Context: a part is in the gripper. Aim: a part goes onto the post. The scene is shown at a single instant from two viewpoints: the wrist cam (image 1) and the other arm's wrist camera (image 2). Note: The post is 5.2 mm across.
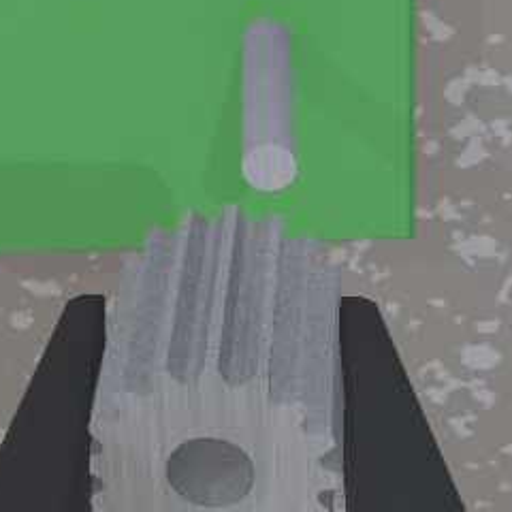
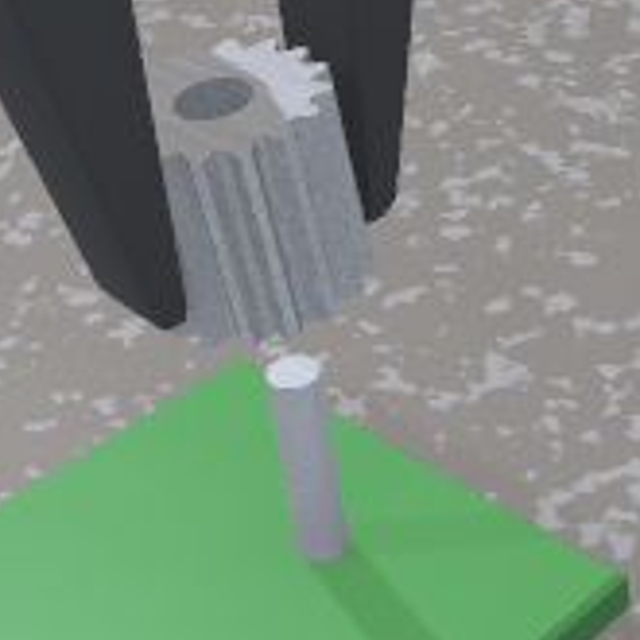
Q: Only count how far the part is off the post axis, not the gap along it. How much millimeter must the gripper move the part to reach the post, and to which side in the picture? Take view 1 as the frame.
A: 4 mm to the right

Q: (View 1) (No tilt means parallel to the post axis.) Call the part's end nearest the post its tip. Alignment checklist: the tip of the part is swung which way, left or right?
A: right

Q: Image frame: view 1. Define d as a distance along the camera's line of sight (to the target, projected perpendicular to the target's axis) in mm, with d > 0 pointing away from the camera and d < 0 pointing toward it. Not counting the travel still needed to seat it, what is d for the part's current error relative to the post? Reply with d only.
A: 3

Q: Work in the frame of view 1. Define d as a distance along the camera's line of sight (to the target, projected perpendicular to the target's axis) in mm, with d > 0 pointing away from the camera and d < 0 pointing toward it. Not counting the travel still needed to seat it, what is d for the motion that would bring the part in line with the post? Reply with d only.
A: -3
